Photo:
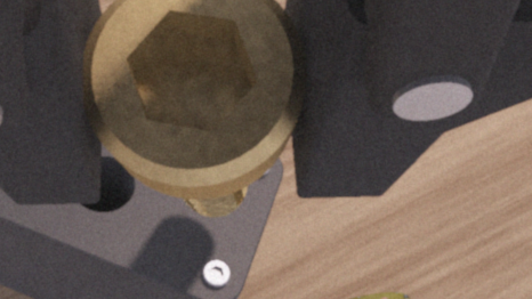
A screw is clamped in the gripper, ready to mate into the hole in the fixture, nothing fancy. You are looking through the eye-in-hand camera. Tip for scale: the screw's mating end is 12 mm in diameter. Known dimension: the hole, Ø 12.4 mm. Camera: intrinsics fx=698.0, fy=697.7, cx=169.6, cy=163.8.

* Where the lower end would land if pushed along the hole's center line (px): [203, 215]
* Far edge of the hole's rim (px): [108, 156]
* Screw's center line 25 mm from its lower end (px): [208, 159]
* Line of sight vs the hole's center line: 28 degrees
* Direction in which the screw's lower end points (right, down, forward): [0.09, 0.16, 0.98]

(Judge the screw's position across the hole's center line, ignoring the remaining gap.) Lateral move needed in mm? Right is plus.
-20.0 mm
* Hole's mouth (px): [103, 183]
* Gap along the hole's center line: 12.7 mm

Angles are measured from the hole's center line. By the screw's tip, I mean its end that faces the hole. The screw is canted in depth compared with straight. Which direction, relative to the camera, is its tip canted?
Away from the camera

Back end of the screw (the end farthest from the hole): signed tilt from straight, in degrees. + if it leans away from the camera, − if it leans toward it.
-22°

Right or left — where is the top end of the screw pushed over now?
It is pushed over to the left.
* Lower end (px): [213, 184]

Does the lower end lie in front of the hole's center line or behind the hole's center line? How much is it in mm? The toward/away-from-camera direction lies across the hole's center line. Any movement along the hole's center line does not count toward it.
3.4 mm in front

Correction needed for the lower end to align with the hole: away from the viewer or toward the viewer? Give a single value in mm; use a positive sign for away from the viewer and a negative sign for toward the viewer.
3.4
